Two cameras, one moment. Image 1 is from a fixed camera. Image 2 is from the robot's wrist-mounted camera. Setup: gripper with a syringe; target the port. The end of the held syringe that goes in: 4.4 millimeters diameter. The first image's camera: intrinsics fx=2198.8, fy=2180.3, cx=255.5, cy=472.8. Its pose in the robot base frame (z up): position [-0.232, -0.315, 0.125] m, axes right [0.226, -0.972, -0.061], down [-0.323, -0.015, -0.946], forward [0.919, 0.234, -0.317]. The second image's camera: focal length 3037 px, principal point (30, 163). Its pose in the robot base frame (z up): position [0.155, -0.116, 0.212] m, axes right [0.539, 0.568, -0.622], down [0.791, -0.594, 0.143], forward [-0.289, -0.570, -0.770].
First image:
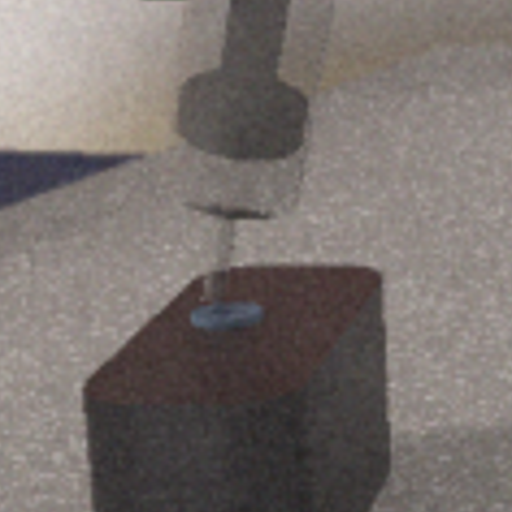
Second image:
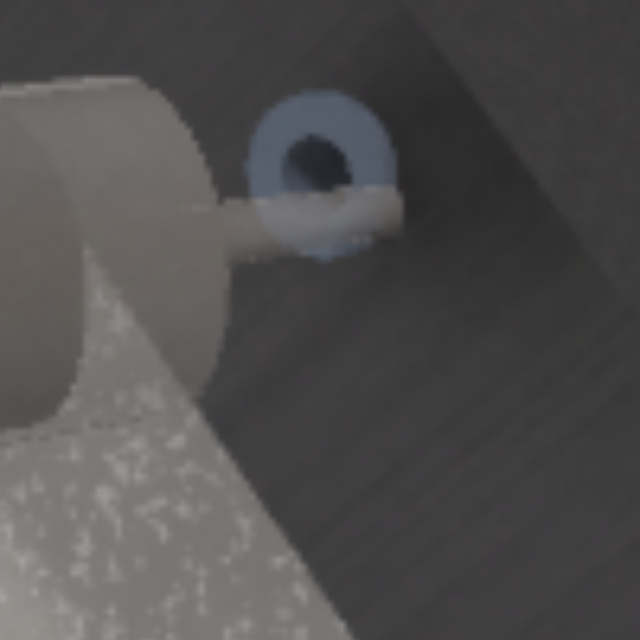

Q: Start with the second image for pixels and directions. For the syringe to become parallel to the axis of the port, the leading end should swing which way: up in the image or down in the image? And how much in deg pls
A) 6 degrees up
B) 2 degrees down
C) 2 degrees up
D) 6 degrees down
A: A

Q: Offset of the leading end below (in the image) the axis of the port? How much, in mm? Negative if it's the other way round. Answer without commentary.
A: +3.6

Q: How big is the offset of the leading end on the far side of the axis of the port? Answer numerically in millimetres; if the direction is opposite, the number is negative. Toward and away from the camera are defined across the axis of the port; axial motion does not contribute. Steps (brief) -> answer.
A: The second image: leading end at (388, 209), port at (316, 176)
The first image: leading end at (213, 298), port at (226, 311)
Let g be the gap along the axis, d the offset away from the second image's camera, and s the offset downward in the second image
s ≈ 3.6 mm
In the second image it looks -4.2 mm out along the axis: 0.57 g + 0.82 d - 0.01 s = -4.2
In the first image it looks 2.2 mm out along the axis: 0.97 g - 0.15 d + 0.19 s = 2.2
Solving: g = 0.7 mm, d = -5.6 mm
Answer: -5.6

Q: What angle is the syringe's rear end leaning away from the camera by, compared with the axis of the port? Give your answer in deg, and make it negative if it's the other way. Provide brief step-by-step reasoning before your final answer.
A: Leading end at (388, 209)
20 mm back along its center line: (145, 246)
If it were straight, that would be at (221, 258)
The difference has a component of 81.1 px farther from the camera
At about 12.38 px/mm, that's 81.1 / 12.38 = 6.6 mm
Its rear end leans asin(6.6 / 20) = 19° that way, so its leading end points closer to the camera
Answer: +19

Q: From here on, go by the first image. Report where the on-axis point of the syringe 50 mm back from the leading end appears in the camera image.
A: (256, 20)

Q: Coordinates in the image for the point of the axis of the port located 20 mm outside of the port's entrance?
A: (218, 191)

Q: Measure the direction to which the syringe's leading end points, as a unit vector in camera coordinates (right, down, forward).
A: [-0.14, 0.81, 0.56]

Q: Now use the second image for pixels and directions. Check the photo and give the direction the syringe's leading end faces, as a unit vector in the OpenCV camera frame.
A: [0.85, -0.11, 0.51]

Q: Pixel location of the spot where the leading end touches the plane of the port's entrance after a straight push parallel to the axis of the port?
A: (394, 208)

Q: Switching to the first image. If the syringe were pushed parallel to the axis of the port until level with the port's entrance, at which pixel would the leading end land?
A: (213, 302)

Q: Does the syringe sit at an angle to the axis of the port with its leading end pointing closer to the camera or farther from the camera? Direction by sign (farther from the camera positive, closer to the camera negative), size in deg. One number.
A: +17
